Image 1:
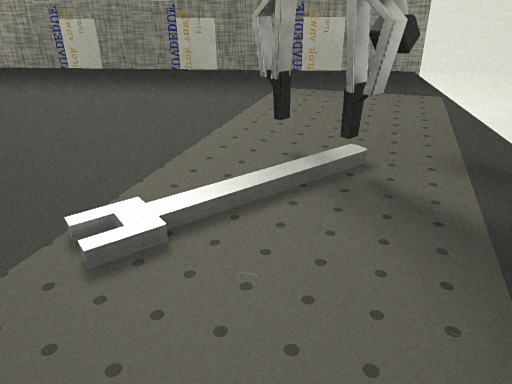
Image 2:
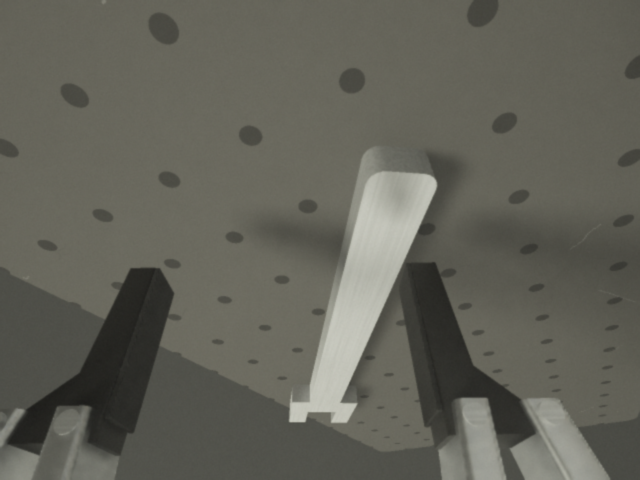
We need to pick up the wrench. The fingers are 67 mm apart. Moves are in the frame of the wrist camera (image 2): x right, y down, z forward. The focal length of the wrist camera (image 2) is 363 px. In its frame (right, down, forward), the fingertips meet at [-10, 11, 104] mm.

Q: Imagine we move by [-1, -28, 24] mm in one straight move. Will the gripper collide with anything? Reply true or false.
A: true
